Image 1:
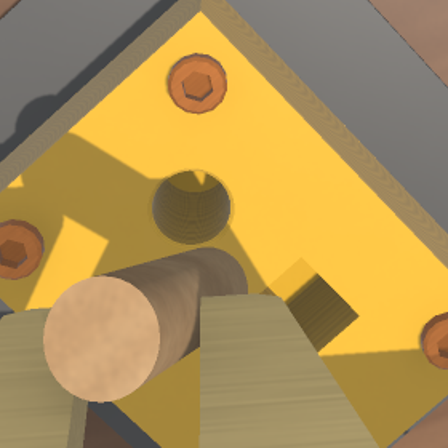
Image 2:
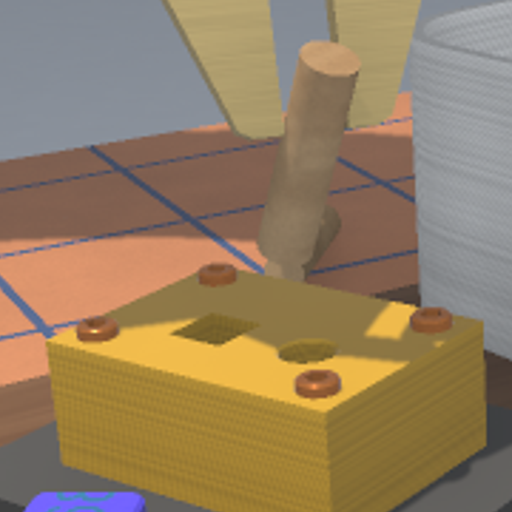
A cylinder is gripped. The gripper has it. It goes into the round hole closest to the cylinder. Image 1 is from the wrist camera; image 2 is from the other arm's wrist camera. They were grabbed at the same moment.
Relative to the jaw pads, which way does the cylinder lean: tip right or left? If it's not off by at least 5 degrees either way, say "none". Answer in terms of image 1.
right
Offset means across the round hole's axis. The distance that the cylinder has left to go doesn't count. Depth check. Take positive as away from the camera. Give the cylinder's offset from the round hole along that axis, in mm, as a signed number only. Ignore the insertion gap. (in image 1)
+1.8
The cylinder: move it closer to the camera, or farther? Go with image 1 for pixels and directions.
Closer
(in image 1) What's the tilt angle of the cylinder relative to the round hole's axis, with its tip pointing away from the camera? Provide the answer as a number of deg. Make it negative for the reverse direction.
21
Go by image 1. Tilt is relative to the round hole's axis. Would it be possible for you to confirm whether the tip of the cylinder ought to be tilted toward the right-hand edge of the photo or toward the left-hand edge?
It ought to be tilted toward the left-hand edge.
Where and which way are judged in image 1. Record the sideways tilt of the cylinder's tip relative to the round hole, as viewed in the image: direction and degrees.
Right, 13°
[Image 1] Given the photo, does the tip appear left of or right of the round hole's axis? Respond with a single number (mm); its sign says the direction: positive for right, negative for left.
2.0
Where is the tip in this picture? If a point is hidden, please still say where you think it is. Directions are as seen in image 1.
[206, 290]
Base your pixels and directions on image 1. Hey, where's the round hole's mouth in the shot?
[191, 209]
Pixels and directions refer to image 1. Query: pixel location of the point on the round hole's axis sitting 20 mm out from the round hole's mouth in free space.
[184, 295]
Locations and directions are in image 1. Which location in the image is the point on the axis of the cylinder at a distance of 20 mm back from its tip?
[150, 316]
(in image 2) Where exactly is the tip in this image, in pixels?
[284, 248]
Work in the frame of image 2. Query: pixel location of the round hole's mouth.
[307, 350]
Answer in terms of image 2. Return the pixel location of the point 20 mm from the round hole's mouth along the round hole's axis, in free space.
[297, 218]
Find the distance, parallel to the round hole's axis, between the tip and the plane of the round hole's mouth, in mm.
15.2 mm
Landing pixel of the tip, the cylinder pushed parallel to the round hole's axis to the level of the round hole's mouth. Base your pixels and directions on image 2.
[292, 347]
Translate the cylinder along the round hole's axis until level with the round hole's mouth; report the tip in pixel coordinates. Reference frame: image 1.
[208, 225]
